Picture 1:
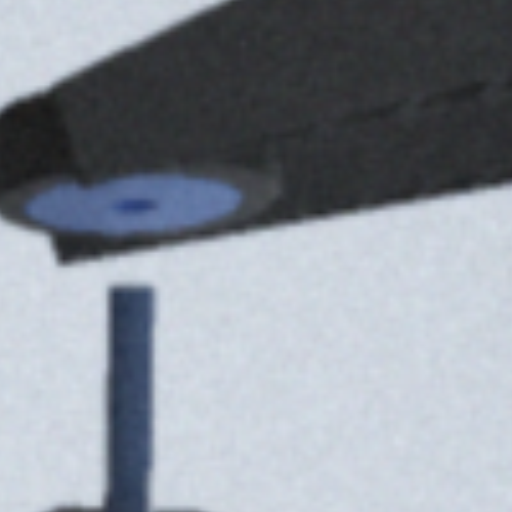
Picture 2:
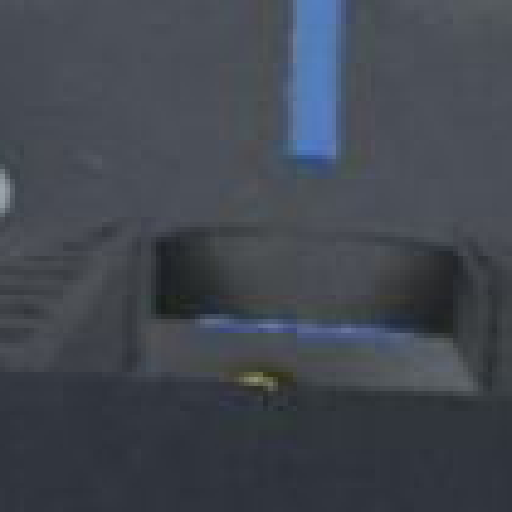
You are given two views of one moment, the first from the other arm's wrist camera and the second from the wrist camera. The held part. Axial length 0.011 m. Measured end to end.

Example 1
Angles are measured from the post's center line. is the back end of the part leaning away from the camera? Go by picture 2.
yes
